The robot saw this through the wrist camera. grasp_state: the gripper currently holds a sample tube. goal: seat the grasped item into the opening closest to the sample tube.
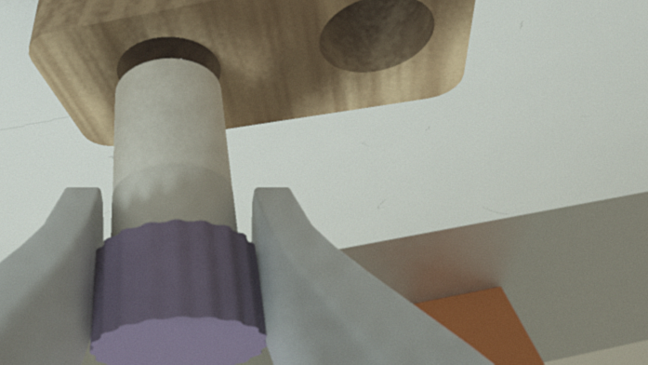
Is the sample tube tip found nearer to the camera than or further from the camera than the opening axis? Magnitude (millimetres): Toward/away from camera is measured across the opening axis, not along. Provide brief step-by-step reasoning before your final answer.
Tip at (168, 90), opening at (168, 72)
Gap along the axis ≈ 6.4 mm
Pushed straight in, it lands at (168, 65)
Its miss has a component of 7.2 px nearer to the camera
Scale that way ≈ 3.3 px/mm
Offset = 7.2 / 3.3 = 2.2 mm
Answer: 2.2 mm nearer
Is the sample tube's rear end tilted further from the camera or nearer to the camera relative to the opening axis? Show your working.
Tip at (168, 90)
30 mm back along its center line: (174, 235)
If it were straight, that would be at (166, 238)
The difference has a component of 2.7 px nearer to the camera
At about 2.73 px/mm, that's 2.7 / 2.73 = 1.0 mm
Its rear end leans asin(1.0 / 30) = 2° that way, so its tip points further from the camera
Answer: nearer
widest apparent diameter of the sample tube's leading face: 94 px
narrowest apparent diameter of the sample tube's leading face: 61 px
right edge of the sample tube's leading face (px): (215, 90)
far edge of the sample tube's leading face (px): (167, 119)
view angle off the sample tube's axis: 50°
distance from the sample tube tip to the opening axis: 2.2 mm
